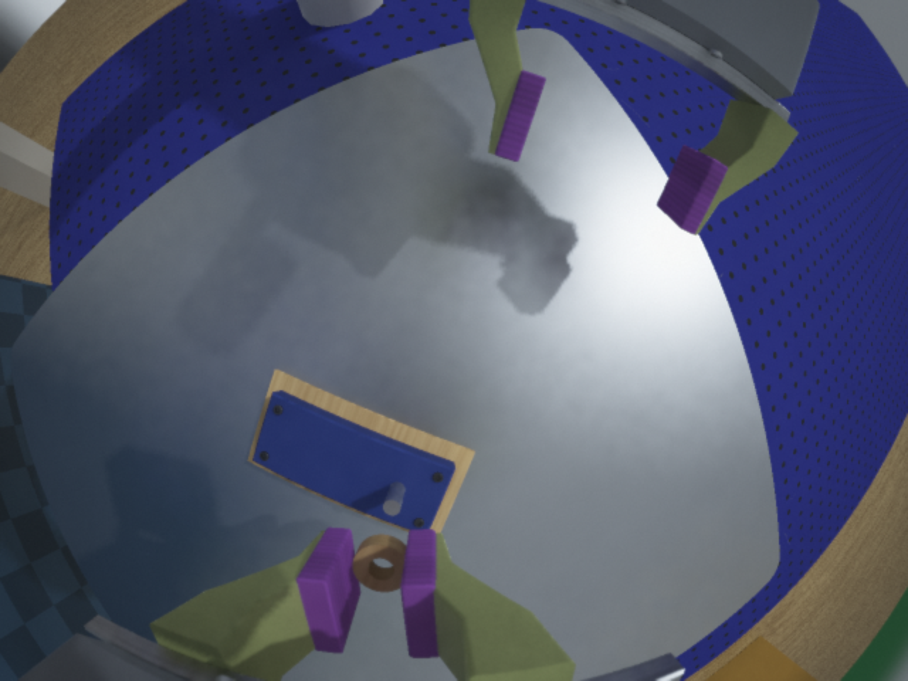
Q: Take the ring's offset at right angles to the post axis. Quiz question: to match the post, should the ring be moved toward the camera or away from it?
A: Toward it

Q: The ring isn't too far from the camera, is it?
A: Yes, it is.

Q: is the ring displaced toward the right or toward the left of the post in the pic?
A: toward the right

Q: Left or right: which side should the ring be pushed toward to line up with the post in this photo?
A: left
